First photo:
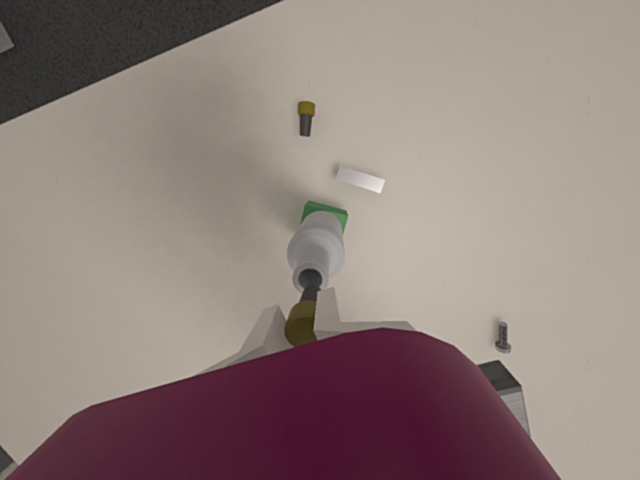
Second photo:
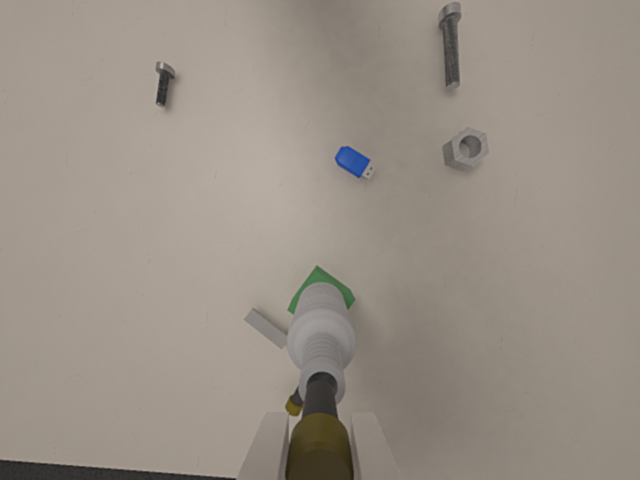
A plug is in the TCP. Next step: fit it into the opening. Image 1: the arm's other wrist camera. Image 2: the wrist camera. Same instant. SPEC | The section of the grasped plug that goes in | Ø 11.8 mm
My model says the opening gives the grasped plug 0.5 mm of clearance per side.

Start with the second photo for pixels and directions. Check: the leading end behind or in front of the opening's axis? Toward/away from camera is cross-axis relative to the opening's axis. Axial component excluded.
In front

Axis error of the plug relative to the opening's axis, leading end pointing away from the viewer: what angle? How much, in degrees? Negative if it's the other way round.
0

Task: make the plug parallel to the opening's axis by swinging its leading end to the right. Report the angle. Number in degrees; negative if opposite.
0
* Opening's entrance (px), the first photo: (310, 279)
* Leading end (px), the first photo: (312, 295)
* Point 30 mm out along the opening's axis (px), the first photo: (302, 313)
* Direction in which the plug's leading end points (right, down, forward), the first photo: [0.06, -0.28, 0.96]
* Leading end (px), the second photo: (319, 394)
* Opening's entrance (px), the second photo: (322, 387)
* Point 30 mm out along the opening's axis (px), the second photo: (322, 462)
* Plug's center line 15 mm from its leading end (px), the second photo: (319, 430)
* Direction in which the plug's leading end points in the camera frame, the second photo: [0.00, -0.03, 1.00]
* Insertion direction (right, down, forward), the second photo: [0.00, -0.03, 1.00]
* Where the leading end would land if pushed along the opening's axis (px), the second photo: (320, 377)
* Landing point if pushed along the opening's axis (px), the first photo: (314, 285)

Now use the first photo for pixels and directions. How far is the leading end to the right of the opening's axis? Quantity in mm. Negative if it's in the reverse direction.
2.8

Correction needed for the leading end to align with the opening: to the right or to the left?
Left

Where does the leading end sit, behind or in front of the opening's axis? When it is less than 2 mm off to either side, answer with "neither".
Behind

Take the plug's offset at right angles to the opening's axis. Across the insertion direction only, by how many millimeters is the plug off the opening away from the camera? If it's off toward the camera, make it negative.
+3.0 mm
